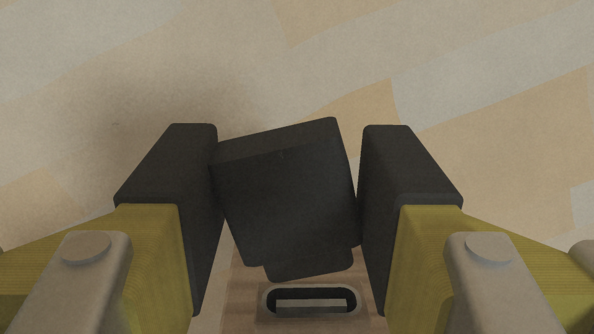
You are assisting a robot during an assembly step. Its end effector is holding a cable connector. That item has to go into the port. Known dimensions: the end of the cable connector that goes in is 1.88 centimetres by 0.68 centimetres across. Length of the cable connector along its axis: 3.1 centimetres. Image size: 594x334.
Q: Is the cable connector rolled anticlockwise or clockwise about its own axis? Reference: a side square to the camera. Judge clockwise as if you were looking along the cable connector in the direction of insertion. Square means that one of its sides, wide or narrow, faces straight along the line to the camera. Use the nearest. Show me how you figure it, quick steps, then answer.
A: Across its tip, its midline runs from (267, 274) to (353, 257)
Square to the camera, that would run from (267, 279) to (351, 253)
So it's rolled about 9° clockwise
=> Clockwise
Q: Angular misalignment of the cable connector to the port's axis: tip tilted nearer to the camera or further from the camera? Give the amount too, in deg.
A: Further, 2 degrees
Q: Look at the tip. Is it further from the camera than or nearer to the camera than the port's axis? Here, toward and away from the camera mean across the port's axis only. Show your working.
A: Tip at (310, 266), port at (311, 300)
Gap along the axis ≈ 5.9 mm
Pushed straight in, it lands at (309, 286)
Its miss has a component of 13.4 px further from the camera
Scale that way ≈ 3.47 px/mm
Offset = 13.4 / 3.47 = 3.9 mm
=> Further
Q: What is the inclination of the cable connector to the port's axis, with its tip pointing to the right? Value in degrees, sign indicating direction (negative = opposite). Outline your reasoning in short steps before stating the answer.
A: Tip at (310, 266)
30 mm back along its center line: (273, 142)
If it were straight, that would be at (315, 136)
The difference has a component of 41.2 px to the left
At about 5.61 px/mm, that's 41.2 / 5.61 = 7.3 mm
Its back end leans asin(7.3 / 30) = 14° that way, so its tip points to the right
=> 14
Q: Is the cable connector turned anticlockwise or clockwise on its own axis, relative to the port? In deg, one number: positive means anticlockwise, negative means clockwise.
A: -1
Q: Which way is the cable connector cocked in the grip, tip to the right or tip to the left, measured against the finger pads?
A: Right
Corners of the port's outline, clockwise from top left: (267, 288), (353, 287), (359, 312), (265, 314)
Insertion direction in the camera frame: [-0.01, 0.89, 0.46]
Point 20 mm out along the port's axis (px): (314, 222)
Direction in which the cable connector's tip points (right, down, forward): [0.23, 0.86, 0.46]
